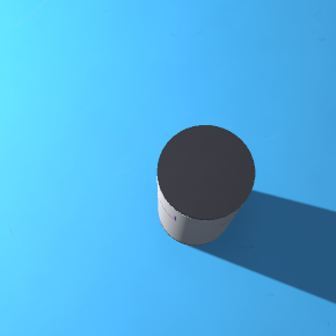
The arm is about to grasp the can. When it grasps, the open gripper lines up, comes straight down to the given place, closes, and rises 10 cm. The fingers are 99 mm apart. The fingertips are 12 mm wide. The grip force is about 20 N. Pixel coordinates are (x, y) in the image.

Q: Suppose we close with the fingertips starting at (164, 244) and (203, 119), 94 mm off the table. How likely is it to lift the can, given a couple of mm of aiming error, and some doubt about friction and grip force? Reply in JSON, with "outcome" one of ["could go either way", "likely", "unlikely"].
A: {"outcome": "likely"}
